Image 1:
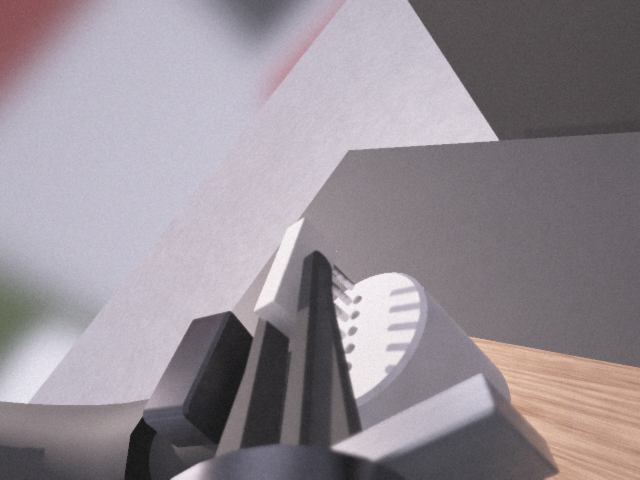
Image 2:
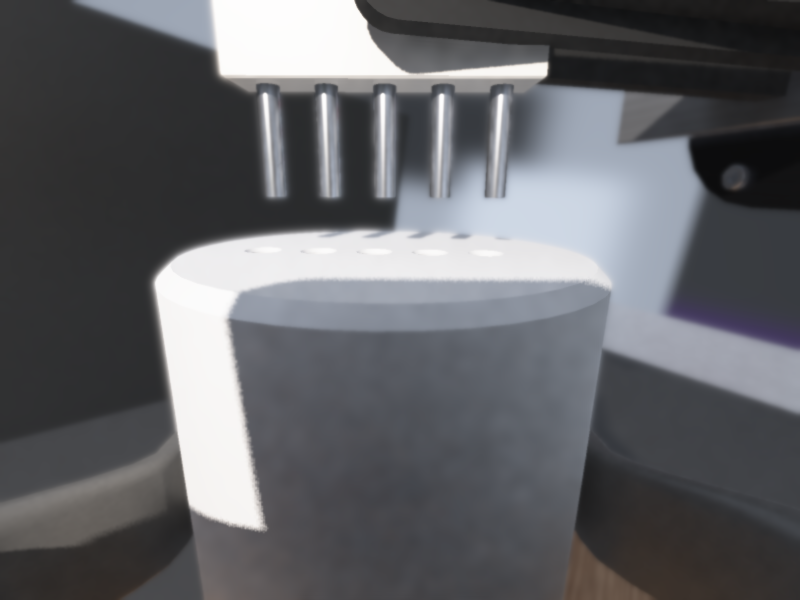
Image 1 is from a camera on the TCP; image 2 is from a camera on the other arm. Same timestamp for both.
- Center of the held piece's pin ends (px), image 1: [346, 318]
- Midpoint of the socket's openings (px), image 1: [352, 330]
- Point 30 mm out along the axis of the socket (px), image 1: [297, 280]
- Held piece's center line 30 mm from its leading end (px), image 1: [287, 265]
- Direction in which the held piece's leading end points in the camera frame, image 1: [0.65, 0.64, 0.41]
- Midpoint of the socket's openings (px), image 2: [374, 251]
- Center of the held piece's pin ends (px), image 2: [385, 197]
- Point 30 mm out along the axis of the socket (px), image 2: [373, 10]
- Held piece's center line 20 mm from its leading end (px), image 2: [384, 42]
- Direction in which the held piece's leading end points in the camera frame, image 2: [-0.01, 0.96, 0.27]
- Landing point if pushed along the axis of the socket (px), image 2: [385, 248]
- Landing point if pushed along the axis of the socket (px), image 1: [359, 330]
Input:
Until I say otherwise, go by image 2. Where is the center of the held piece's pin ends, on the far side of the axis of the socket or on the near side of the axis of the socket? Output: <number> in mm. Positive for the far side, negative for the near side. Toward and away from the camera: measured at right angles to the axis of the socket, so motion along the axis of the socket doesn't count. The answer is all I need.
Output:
3.2
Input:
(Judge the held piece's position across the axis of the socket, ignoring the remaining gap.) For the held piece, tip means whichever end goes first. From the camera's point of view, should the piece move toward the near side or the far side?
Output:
Toward the near side.
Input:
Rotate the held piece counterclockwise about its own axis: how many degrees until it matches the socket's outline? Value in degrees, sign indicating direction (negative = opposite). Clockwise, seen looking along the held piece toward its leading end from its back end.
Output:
0
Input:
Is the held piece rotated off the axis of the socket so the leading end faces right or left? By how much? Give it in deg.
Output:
0°
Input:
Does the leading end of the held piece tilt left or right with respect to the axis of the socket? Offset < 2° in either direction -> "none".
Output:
none
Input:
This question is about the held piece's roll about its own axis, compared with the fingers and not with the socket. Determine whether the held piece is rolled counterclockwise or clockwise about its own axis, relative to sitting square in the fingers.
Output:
Clockwise
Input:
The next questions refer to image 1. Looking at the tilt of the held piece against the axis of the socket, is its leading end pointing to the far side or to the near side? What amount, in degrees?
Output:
0°
